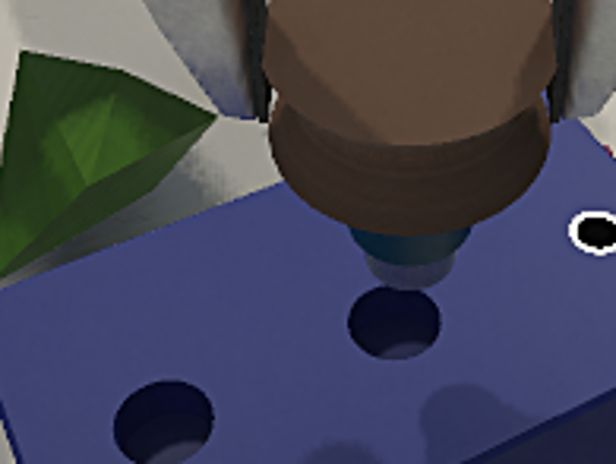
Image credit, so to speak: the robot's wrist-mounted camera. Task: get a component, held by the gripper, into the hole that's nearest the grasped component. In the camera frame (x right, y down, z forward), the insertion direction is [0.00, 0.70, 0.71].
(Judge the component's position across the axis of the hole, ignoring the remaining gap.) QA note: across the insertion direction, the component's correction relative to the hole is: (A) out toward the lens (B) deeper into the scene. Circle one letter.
B
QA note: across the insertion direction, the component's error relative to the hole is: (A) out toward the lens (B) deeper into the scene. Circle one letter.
A
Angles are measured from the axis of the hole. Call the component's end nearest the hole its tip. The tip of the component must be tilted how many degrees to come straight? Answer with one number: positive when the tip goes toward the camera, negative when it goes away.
+2°
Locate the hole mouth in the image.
(394, 321)
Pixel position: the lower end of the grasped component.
(410, 255)
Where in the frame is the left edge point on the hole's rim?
(347, 321)
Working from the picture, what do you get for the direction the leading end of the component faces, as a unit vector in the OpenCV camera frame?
[0.00, 0.68, 0.73]
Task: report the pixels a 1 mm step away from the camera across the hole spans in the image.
5.6
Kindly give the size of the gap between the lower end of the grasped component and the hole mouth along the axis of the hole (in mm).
20.1 mm
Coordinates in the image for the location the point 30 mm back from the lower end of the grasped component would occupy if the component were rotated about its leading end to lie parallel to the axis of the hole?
(410, 88)
